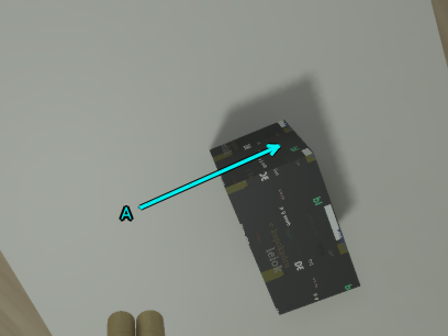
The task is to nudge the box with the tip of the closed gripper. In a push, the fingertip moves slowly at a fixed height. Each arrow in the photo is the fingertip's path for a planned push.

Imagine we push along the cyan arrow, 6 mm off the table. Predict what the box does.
It slides, and turns clockwise by about 55° (seen from above).
